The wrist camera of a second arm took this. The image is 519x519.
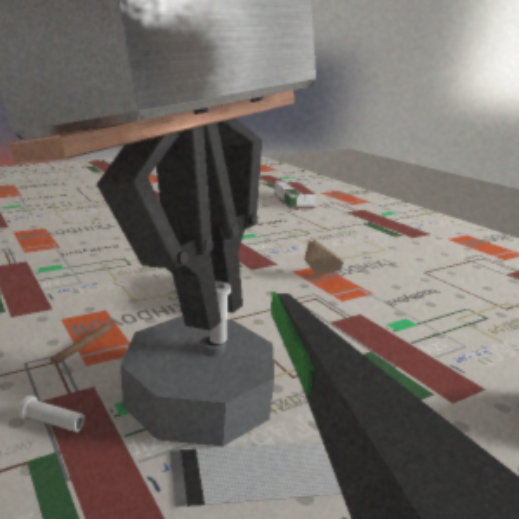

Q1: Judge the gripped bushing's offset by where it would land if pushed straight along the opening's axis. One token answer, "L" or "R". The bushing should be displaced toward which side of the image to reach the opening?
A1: L

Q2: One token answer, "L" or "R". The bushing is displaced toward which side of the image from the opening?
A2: R

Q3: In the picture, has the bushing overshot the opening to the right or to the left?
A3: It has overshot to the right.
